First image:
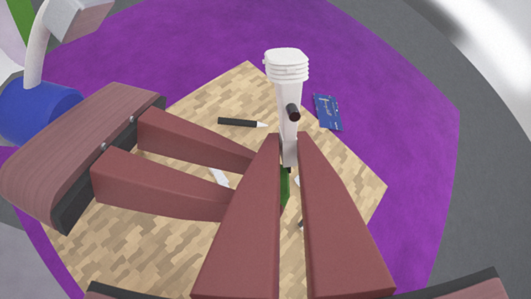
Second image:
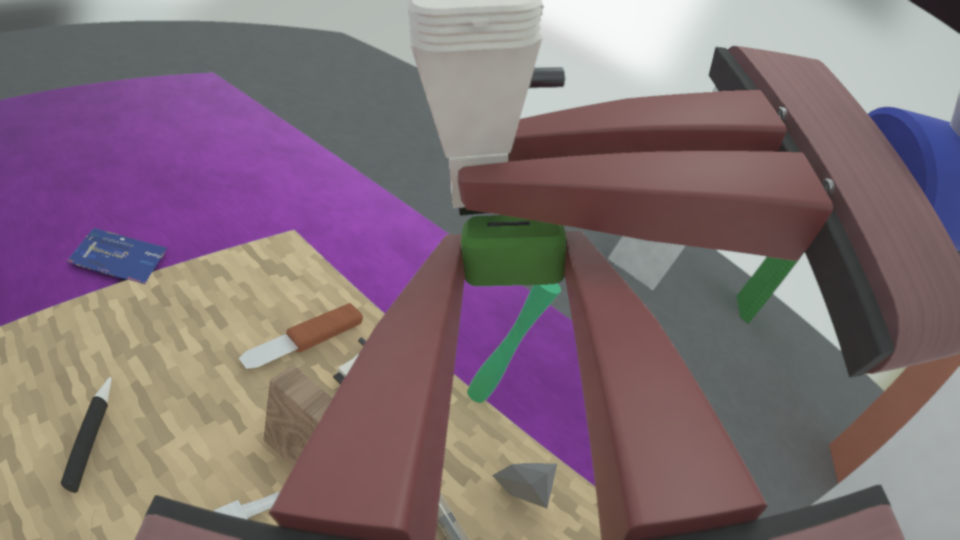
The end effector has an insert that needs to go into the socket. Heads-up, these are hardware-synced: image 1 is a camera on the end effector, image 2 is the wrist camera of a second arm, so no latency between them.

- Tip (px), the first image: (288, 167)
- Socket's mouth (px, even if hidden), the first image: (278, 176)
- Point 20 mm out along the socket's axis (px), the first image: (287, 148)
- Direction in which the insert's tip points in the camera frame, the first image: [0.06, 0.80, 0.60]
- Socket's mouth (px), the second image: (508, 223)
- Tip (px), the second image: (478, 212)
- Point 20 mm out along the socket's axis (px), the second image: (506, 162)
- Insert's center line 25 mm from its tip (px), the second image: (477, 149)
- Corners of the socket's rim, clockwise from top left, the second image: (488, 222), (529, 221), (529, 225), (487, 226)
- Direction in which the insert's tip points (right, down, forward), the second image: [0.01, 0.58, 0.81]
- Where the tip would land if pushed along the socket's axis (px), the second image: (478, 215)
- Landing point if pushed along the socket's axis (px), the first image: (287, 168)
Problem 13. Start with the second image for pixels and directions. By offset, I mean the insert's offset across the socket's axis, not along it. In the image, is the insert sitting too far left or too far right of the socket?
Left
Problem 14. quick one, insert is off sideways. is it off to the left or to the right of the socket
to the left
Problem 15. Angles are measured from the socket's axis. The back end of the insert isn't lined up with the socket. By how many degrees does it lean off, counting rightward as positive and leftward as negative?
+3°
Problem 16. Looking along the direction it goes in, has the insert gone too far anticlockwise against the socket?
Yes
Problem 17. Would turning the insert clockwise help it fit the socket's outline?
Yes.
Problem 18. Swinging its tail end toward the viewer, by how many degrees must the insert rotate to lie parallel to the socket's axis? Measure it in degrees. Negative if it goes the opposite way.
-17
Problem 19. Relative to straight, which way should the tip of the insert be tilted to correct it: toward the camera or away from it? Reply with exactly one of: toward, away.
toward
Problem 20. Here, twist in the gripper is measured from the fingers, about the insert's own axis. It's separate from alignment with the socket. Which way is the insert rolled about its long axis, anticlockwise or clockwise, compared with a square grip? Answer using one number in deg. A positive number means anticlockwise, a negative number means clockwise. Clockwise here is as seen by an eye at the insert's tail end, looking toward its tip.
8
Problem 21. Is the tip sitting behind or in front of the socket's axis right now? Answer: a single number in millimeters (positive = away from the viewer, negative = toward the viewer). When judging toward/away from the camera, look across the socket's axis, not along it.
6.5
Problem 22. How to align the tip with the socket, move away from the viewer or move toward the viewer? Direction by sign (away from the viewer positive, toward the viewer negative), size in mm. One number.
-6.5
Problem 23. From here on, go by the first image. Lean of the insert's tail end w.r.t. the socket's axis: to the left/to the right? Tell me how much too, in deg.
16° left
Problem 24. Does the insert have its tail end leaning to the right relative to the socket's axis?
No
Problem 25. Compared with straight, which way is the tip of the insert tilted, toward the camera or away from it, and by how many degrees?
Away from the camera, 8°
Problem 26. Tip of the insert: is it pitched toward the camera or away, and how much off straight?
Away, 8°
